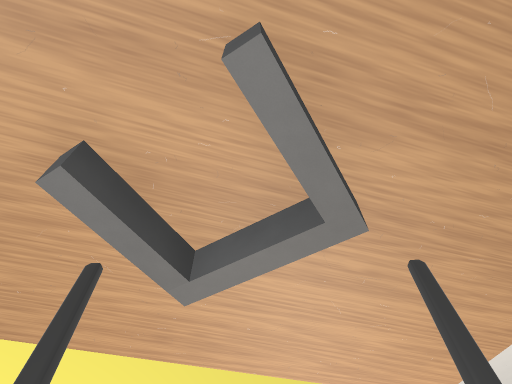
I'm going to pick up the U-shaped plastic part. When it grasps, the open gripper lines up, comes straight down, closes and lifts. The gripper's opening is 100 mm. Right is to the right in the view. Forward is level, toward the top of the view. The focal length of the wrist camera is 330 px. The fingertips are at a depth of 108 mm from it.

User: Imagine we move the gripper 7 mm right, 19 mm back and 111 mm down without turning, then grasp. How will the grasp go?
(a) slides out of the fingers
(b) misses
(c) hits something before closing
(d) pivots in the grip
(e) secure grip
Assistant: d
